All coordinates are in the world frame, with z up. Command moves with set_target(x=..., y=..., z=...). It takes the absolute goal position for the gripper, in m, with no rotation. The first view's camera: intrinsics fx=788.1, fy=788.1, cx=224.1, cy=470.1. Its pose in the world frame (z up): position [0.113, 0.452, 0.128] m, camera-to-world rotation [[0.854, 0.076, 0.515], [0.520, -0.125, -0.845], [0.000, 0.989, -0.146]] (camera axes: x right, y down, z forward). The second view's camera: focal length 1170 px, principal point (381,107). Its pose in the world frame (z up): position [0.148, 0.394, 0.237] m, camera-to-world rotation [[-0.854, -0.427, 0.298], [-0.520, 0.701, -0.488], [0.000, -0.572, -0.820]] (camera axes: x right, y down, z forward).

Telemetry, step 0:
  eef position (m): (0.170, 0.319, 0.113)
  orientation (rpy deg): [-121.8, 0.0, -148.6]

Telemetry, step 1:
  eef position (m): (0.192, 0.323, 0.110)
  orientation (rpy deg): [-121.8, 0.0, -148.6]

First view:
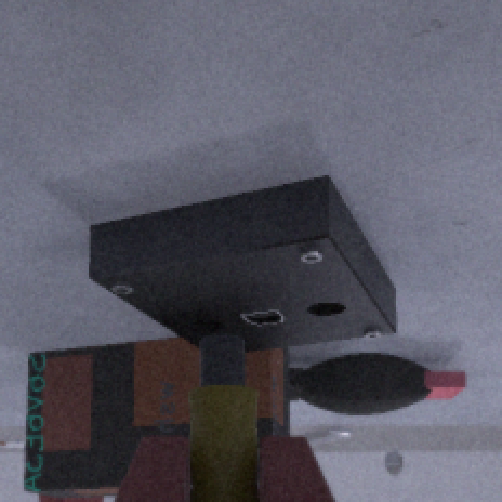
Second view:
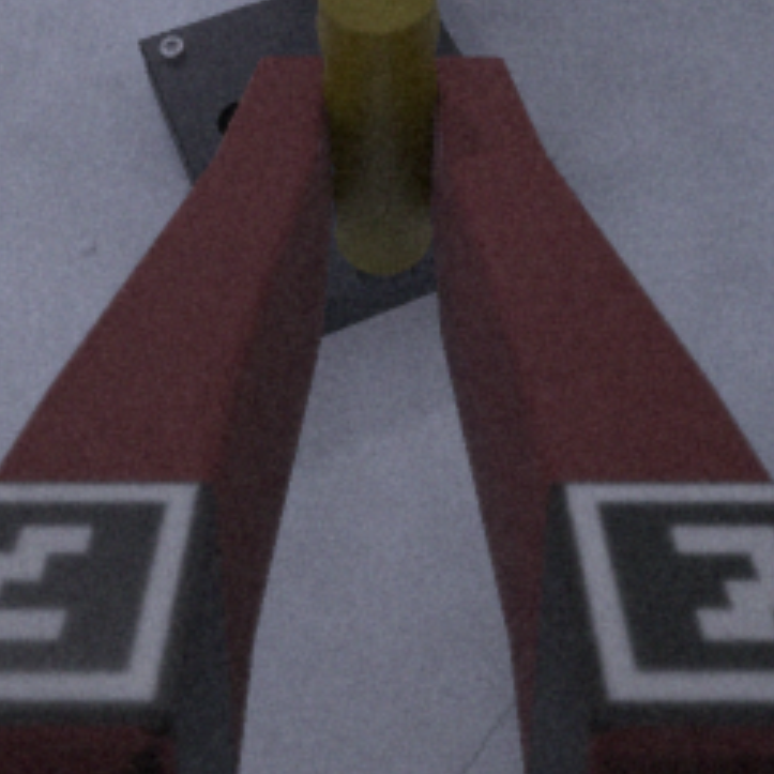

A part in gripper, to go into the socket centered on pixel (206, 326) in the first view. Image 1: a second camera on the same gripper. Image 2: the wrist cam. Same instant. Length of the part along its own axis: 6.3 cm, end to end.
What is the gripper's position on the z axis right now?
0.110

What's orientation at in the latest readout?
[-121.8, 0.0, -148.6]
